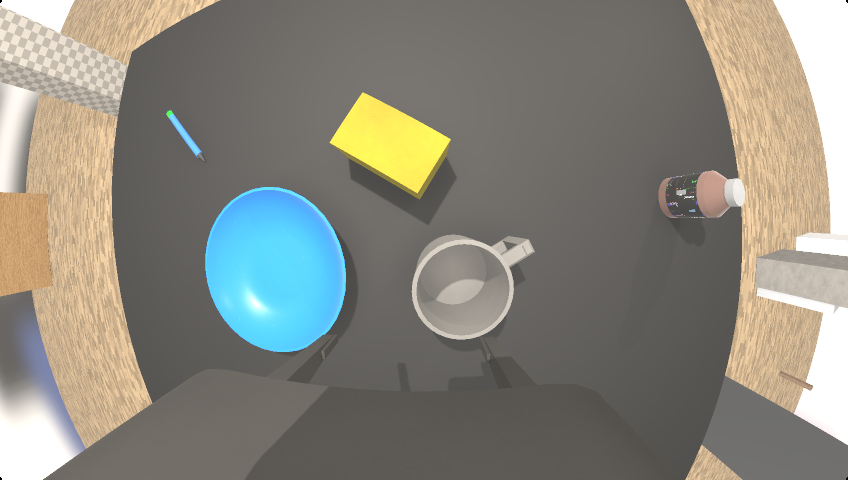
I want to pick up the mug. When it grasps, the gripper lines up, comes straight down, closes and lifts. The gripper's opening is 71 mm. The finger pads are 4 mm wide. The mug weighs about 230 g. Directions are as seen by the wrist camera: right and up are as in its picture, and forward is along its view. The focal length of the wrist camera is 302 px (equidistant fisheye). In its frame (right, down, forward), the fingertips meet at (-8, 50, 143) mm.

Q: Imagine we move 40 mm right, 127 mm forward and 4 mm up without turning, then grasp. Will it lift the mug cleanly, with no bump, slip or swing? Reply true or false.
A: false

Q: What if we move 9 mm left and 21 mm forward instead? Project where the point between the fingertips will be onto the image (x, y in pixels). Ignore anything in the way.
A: (393, 328)

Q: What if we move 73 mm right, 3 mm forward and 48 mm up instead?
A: (549, 243)

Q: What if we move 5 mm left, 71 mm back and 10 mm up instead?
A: (373, 390)

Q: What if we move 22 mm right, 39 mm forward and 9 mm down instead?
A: (446, 333)
